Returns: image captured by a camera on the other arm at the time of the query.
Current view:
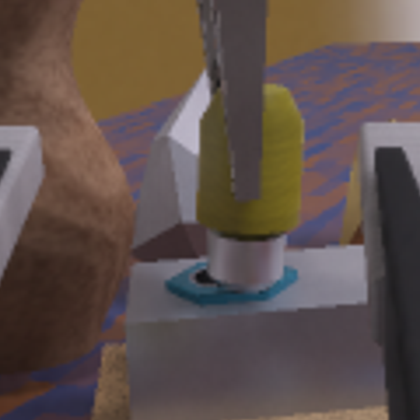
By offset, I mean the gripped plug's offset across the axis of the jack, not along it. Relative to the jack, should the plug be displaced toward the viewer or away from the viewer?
Away from the viewer
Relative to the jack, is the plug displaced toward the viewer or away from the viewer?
Toward the viewer
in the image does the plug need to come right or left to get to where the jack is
left
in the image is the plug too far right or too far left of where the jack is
too far right
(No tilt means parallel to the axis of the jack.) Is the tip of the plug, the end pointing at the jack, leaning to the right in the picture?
No
